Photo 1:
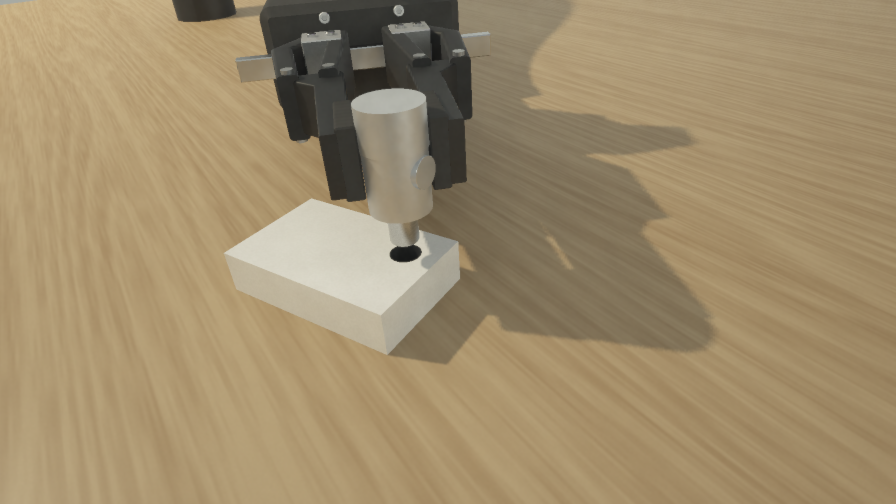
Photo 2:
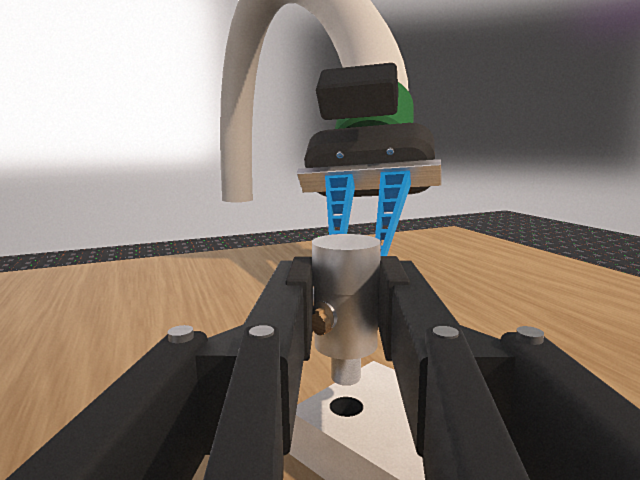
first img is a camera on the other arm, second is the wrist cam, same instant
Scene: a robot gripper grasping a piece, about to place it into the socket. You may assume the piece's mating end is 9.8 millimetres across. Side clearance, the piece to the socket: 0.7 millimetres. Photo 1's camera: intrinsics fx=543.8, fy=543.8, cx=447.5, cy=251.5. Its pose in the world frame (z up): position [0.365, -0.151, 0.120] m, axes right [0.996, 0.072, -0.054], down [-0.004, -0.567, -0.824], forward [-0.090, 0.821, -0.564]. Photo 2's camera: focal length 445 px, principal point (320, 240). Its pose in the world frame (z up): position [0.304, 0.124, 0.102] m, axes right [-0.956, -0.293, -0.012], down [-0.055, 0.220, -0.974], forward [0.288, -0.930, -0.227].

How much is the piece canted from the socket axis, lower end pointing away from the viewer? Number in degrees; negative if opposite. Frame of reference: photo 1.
0
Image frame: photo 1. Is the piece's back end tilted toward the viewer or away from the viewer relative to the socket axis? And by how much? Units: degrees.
0°
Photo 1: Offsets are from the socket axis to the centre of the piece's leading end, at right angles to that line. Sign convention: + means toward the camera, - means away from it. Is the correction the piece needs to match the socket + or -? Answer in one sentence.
The correction is -.
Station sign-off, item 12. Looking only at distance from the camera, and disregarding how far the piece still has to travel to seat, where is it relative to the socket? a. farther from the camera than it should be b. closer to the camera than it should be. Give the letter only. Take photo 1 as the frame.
b
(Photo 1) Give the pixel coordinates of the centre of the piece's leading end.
(404, 238)
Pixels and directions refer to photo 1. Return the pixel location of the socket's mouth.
(405, 253)
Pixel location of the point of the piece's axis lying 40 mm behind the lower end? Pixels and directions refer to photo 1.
(391, 121)
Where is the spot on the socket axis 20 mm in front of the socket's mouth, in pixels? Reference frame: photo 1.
(399, 201)
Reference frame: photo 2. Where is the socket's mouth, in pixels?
(346, 406)
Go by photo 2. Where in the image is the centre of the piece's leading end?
(345, 377)
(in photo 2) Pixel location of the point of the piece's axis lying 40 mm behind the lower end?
(346, 260)
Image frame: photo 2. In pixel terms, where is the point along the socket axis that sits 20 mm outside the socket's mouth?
(346, 349)
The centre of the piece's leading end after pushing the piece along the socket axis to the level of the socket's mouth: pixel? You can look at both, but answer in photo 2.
(345, 399)
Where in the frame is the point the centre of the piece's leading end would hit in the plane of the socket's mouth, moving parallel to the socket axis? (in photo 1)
(407, 259)
